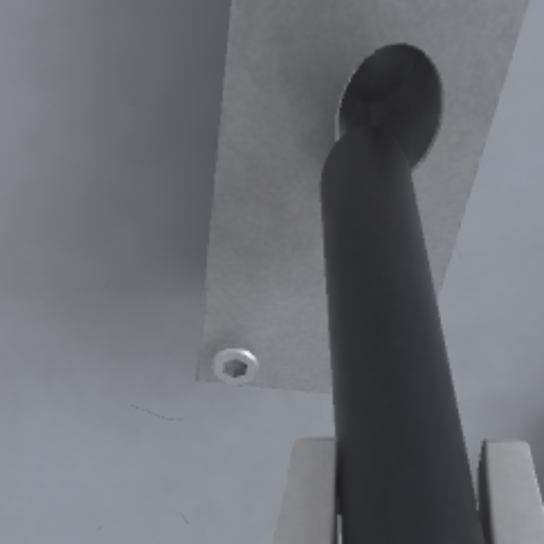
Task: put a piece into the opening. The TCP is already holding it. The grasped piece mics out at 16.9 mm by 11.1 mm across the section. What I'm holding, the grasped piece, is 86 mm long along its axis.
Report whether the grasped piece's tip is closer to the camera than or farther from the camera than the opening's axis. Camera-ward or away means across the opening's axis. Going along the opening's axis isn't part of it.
Farther

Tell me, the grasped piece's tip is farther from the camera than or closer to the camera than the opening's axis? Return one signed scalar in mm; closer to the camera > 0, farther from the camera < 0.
-6

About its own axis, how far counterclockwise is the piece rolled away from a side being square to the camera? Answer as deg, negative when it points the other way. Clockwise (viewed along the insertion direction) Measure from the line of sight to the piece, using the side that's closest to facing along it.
-6

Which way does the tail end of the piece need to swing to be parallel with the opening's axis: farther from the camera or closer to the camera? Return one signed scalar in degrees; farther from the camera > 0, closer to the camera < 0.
1

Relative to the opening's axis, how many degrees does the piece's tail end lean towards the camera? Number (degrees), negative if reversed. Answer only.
1

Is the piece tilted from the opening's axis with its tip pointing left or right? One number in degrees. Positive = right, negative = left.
-1

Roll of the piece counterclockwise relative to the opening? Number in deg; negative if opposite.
11

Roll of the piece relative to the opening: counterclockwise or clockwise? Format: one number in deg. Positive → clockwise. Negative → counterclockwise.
-11

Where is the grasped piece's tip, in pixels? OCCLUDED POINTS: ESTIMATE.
(366, 189)

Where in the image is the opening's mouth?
(389, 118)

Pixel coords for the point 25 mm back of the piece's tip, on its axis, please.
(382, 316)

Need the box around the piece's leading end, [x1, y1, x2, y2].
[324, 128, 407, 245]

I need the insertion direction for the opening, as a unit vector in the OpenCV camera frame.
[-0.04, -0.70, 0.71]

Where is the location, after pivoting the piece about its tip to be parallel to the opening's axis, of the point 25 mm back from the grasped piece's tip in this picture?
(380, 319)

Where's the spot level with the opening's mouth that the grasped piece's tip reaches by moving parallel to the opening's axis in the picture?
(363, 165)

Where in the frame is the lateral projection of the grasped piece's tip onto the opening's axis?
(392, 142)
